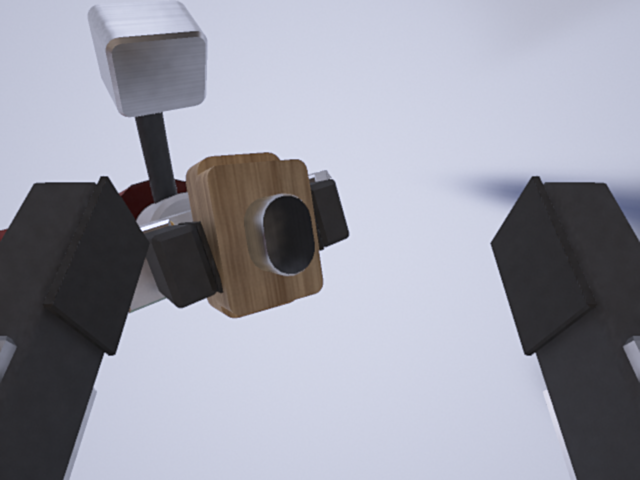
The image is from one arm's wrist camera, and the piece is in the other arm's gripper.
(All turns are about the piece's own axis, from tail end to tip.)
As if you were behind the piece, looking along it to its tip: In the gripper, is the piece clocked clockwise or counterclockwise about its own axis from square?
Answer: Counterclockwise

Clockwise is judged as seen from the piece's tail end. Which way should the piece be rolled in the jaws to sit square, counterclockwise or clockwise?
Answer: Clockwise

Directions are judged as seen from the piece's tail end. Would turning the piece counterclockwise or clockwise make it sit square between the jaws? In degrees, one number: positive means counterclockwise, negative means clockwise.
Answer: -9
